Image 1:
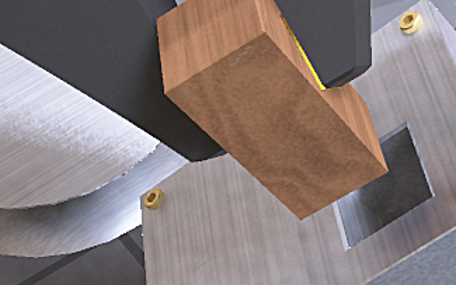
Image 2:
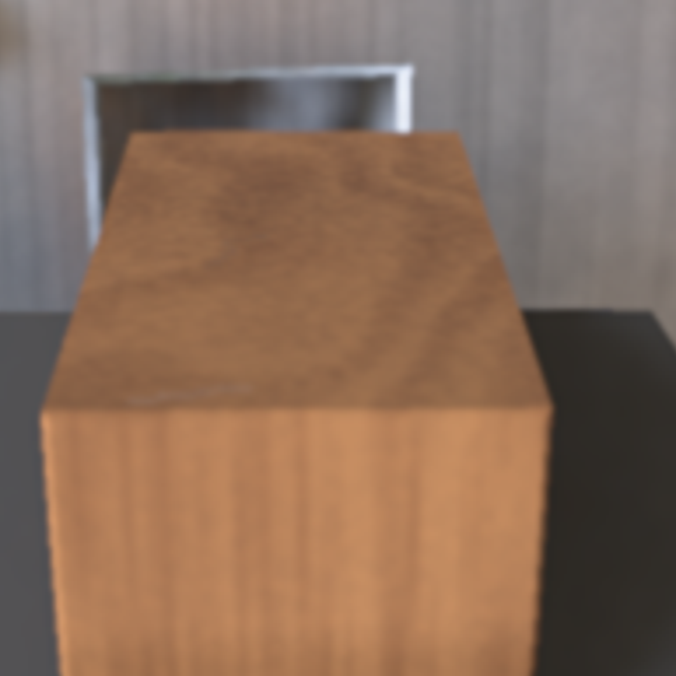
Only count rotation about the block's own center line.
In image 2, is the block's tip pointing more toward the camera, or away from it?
Away

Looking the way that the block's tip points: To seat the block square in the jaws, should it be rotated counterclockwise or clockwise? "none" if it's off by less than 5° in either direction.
none
